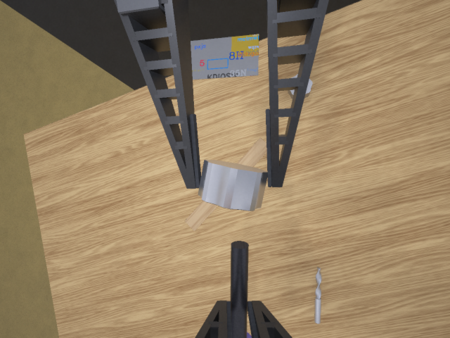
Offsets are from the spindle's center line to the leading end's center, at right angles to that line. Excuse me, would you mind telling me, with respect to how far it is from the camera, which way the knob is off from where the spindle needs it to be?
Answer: Too far from the camera

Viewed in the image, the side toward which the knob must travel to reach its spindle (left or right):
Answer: Right

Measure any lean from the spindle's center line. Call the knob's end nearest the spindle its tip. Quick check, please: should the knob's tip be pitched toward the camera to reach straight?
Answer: No

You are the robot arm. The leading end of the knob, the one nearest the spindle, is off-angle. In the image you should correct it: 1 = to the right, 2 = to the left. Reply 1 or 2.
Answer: 1

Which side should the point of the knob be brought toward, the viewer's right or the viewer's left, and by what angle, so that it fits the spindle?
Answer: The viewer's right, 10°
